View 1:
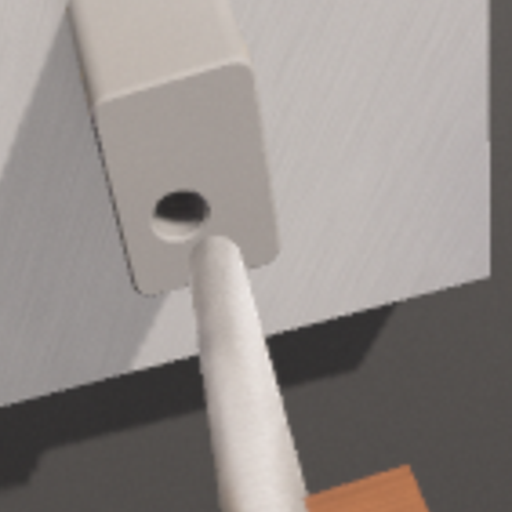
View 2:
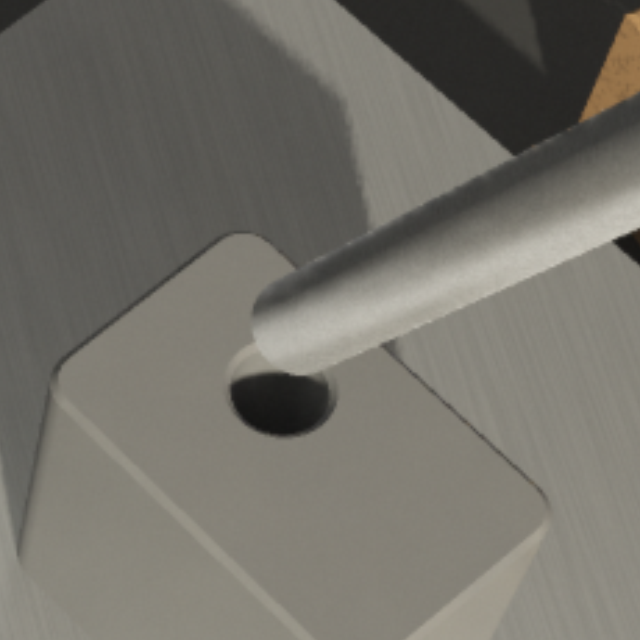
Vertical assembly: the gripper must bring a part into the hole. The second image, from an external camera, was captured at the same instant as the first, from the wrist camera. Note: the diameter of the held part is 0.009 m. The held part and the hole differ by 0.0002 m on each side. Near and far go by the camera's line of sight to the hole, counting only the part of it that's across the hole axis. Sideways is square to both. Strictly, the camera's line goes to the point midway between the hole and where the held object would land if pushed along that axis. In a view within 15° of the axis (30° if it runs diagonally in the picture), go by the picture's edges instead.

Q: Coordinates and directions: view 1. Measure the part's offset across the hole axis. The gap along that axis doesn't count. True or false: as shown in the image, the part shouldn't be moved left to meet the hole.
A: False
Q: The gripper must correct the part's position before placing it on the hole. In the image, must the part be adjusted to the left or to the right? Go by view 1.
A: To the left
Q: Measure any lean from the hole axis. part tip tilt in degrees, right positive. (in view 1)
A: 2
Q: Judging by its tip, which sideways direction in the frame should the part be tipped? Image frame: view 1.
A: Left
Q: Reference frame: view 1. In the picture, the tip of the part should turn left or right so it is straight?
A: left
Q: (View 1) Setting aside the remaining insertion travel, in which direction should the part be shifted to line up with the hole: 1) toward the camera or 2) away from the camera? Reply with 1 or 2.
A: 2
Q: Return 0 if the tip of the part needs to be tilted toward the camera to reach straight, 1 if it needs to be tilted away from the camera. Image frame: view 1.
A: 0
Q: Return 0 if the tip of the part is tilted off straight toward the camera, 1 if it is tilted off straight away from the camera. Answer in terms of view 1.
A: 1
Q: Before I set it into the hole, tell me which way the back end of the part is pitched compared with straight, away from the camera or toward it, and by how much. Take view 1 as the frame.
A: Toward the camera by 24°
